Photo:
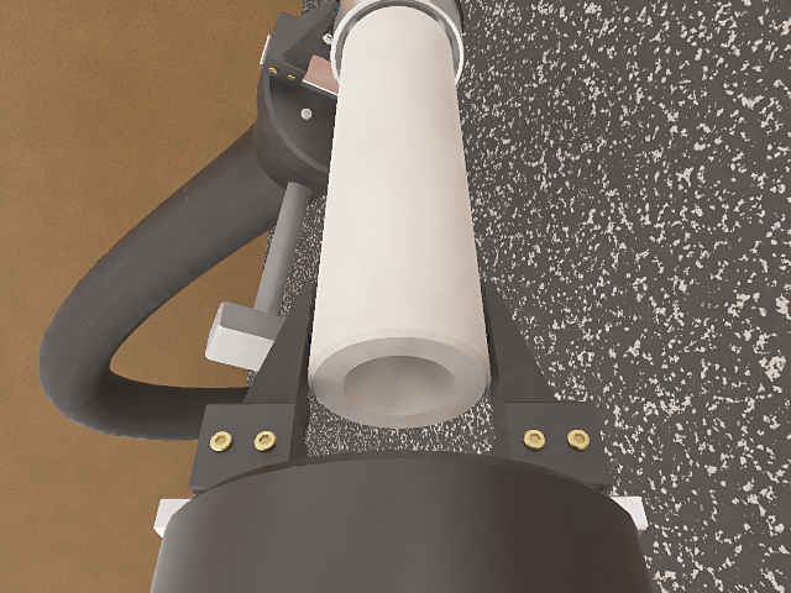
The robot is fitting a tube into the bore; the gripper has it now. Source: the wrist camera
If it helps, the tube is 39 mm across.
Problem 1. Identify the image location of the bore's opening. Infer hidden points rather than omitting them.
(397, 61)

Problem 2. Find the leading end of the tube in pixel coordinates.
(397, 61)

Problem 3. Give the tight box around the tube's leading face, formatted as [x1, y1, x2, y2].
[342, 6, 451, 109]

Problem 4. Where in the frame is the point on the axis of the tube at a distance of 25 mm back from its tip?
(397, 100)

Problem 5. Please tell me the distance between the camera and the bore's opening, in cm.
23.0 cm

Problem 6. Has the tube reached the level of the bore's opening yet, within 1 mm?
Yes

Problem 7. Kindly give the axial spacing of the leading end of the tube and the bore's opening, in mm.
0.2

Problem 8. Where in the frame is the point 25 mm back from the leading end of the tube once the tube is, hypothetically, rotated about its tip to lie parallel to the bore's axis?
(397, 101)

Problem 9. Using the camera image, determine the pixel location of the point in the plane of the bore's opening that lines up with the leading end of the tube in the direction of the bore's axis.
(397, 61)
